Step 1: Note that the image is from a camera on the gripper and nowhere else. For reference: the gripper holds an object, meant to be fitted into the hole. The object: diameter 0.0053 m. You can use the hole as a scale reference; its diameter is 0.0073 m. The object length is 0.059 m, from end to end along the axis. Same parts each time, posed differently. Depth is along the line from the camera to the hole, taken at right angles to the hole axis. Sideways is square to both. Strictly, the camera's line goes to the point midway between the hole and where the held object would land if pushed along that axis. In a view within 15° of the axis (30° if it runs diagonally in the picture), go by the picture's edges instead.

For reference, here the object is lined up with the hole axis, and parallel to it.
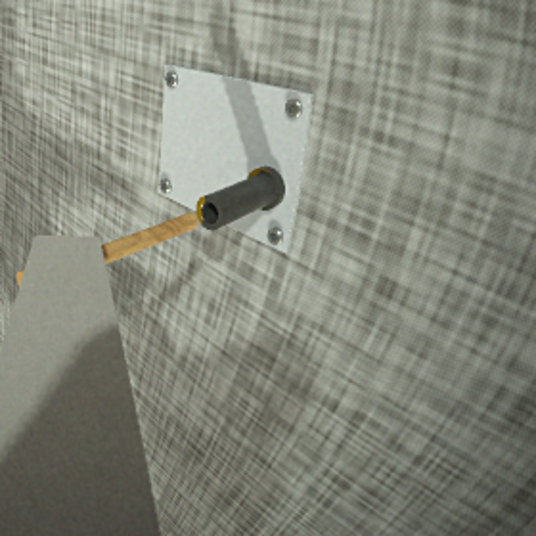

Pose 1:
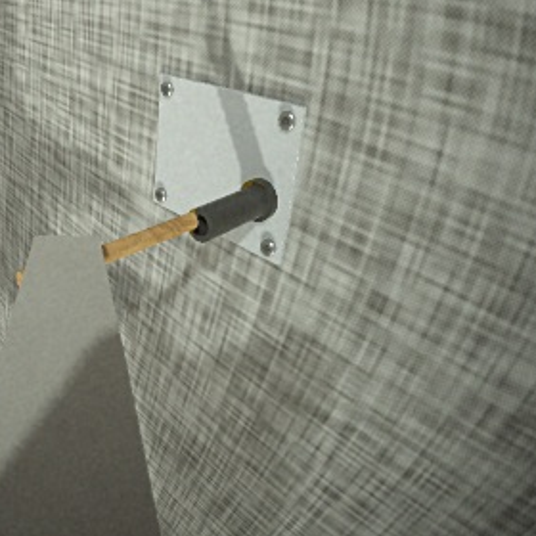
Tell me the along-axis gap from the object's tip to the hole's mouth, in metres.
0.005 m

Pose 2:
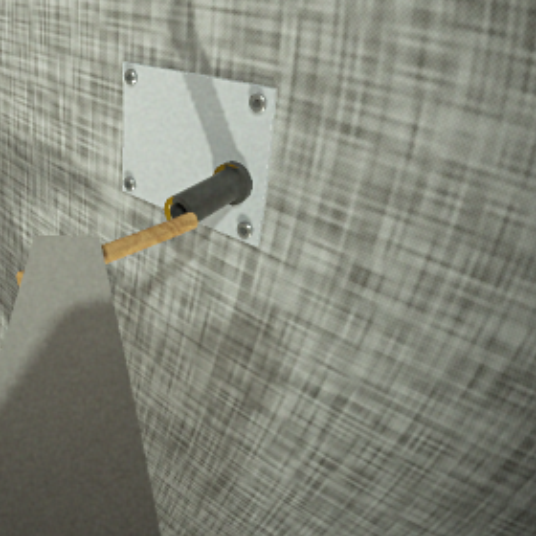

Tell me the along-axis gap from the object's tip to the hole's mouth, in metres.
0.000 m

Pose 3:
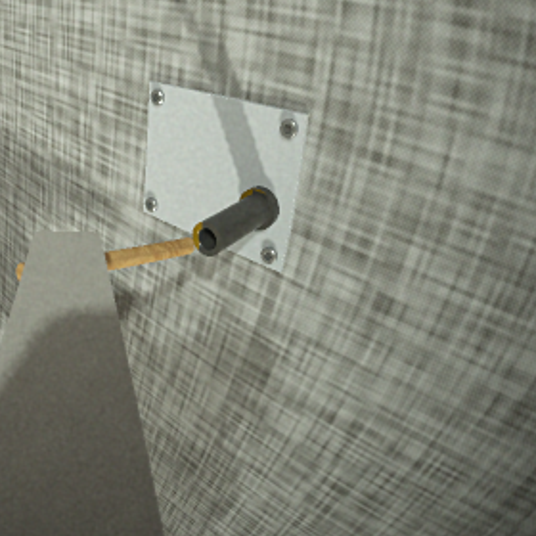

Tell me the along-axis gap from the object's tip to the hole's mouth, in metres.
0.004 m

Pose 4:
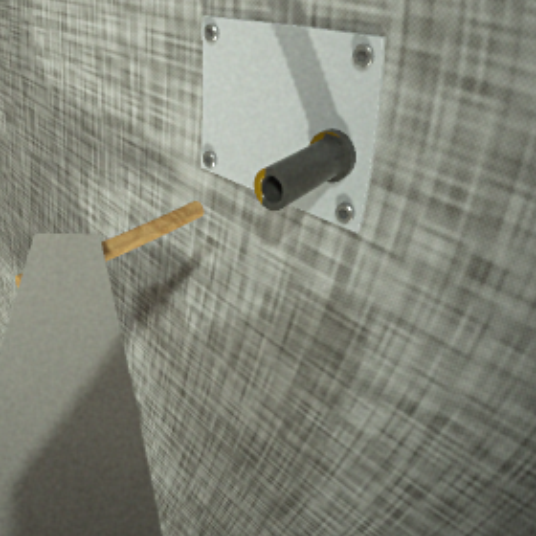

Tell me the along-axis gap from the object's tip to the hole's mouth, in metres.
0.001 m

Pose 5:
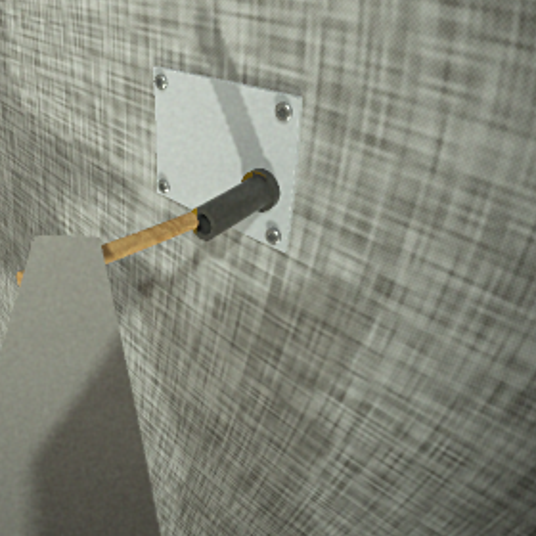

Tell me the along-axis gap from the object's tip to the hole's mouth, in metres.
0.006 m

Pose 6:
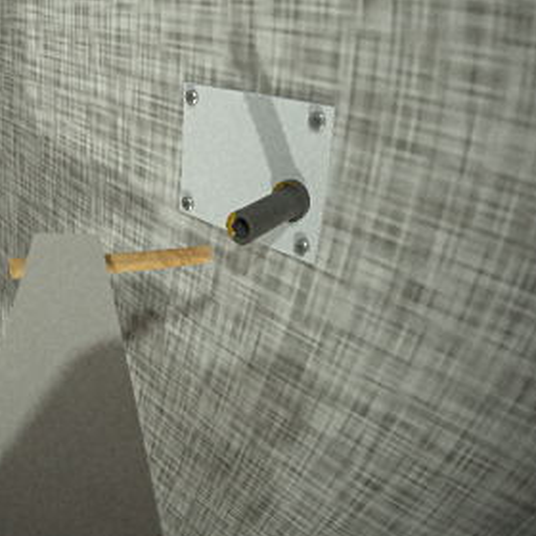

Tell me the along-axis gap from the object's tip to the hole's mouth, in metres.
0.019 m

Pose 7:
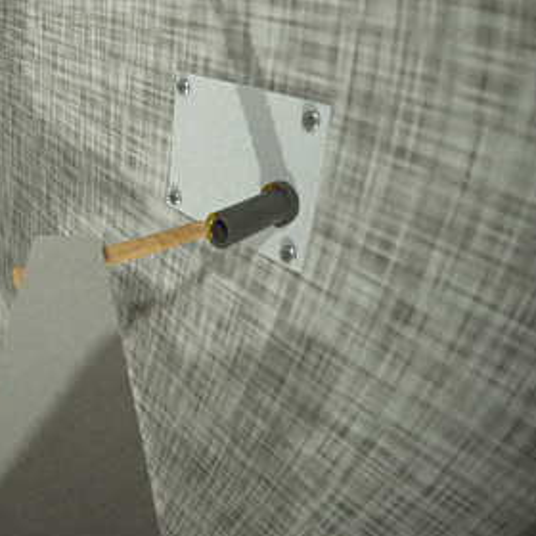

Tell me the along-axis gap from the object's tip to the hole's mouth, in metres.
0.003 m
